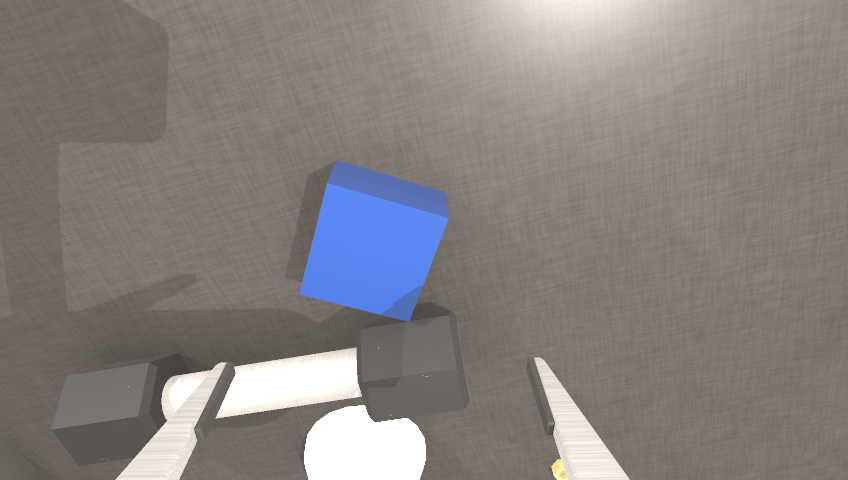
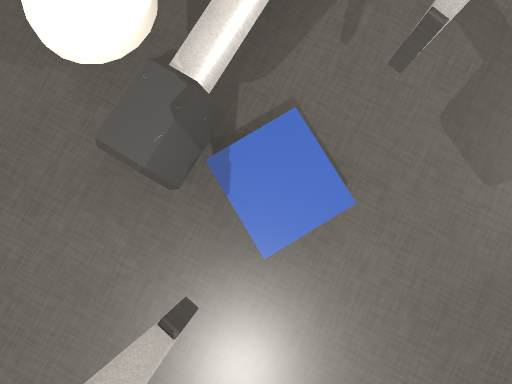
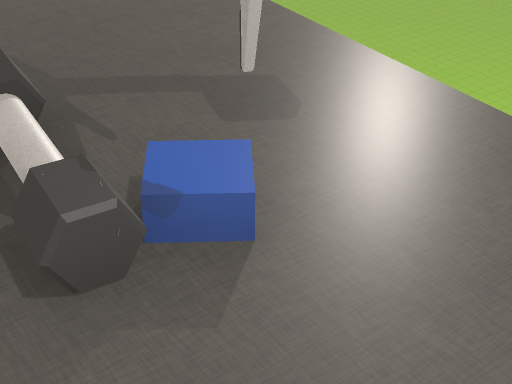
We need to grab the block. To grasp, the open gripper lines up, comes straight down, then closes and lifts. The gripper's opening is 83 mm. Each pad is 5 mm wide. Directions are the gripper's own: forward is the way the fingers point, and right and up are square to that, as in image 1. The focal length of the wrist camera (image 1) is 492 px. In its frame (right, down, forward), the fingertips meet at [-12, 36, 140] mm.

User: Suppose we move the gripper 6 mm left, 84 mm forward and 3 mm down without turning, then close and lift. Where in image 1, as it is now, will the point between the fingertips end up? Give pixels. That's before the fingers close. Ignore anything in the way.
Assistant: [379, 240]

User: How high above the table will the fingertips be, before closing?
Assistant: 19 mm

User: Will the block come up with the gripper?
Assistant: Yes.

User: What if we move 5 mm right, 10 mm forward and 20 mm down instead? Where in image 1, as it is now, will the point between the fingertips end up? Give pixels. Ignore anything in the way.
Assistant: [401, 393]

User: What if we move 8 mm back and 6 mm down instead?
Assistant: [380, 400]
